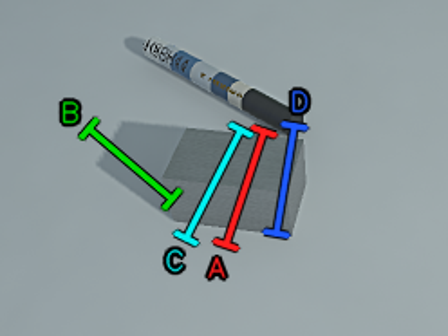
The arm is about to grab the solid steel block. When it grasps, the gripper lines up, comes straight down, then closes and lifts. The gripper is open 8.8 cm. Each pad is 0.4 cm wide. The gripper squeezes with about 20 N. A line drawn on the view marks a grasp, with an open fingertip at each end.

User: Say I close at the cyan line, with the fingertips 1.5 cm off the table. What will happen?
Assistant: It's held firmly, and lifts cleanly.
